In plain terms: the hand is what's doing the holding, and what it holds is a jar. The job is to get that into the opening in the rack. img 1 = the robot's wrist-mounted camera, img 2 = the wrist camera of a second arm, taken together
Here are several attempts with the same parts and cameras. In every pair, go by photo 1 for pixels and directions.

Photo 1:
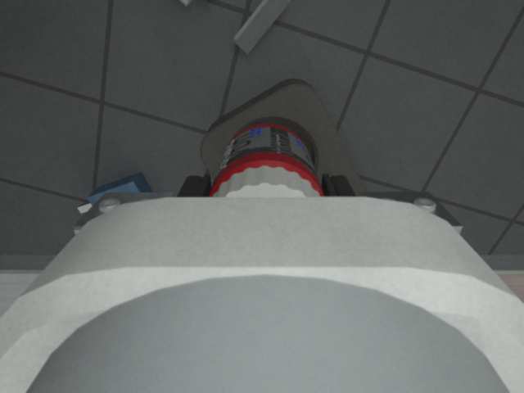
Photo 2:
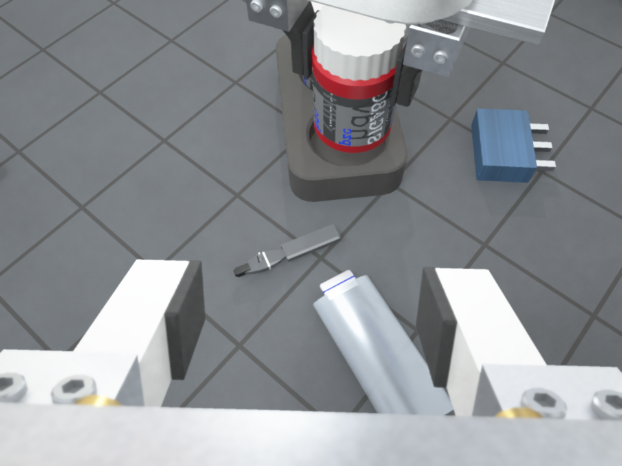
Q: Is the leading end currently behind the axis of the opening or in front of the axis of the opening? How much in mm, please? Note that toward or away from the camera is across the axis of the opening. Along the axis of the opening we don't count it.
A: 1.9 mm in front
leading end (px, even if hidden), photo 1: (266, 166)
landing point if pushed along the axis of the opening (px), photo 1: (266, 159)

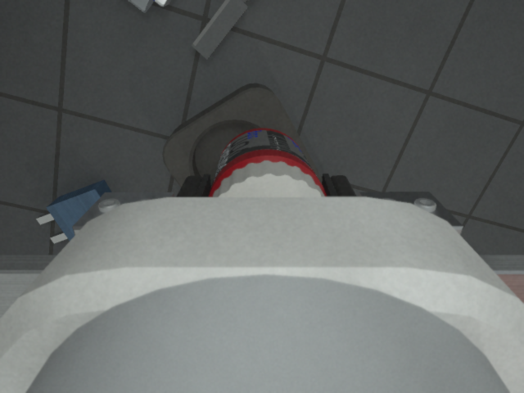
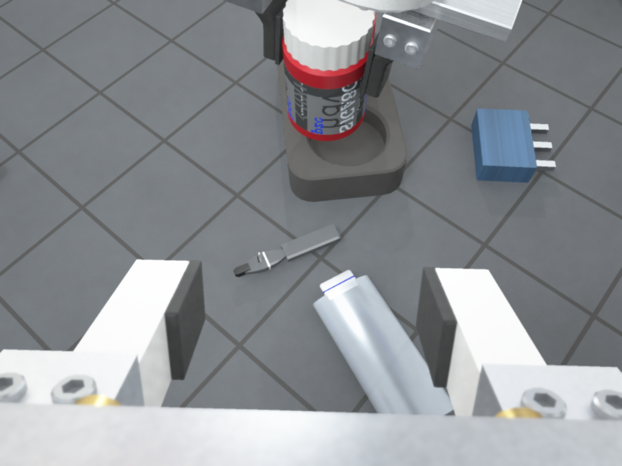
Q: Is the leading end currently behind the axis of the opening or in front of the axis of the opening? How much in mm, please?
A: 0.3 mm in front
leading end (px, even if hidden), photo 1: (262, 171)
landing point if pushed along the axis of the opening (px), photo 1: (260, 163)
